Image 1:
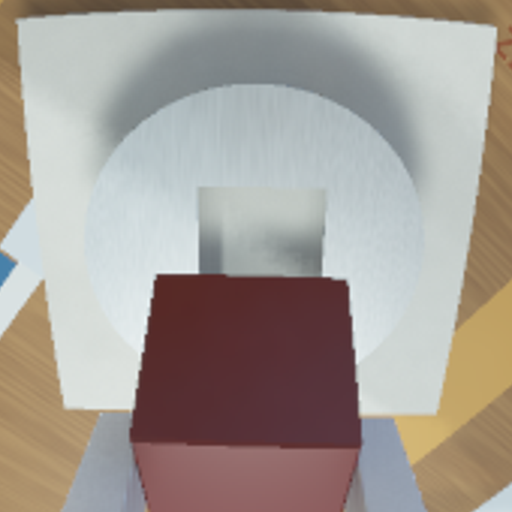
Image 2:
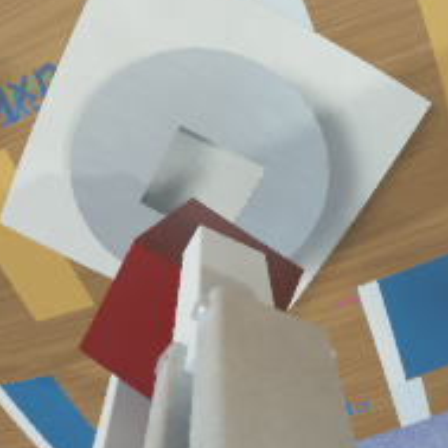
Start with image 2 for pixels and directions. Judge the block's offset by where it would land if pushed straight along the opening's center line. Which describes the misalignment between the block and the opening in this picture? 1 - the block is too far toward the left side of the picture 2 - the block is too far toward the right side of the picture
2
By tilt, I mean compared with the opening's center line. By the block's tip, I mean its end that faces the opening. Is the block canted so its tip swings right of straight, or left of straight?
Right
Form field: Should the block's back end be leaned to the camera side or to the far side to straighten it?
The back end should be leaned 8° to the far side.
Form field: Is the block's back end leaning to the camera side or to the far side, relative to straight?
The back end leans 8° to the camera side.
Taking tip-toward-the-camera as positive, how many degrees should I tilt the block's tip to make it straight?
8 degrees
